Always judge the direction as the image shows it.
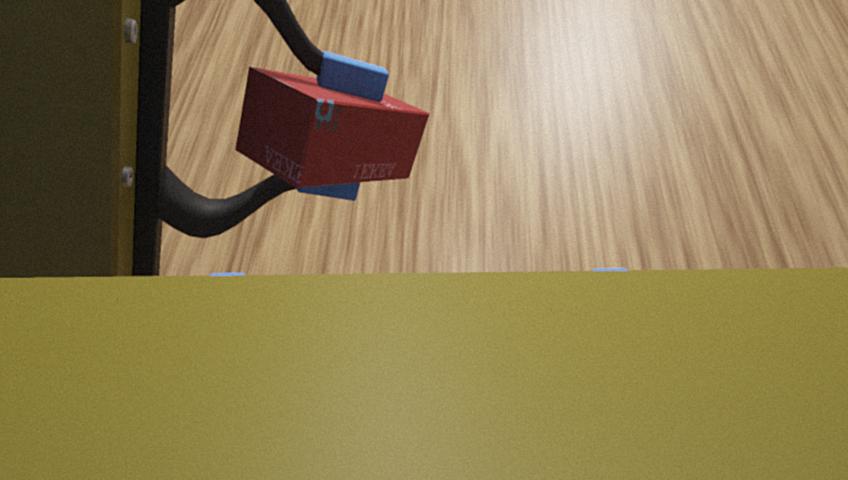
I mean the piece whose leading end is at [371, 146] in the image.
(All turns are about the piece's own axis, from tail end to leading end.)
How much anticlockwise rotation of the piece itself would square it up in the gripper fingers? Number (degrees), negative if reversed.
3
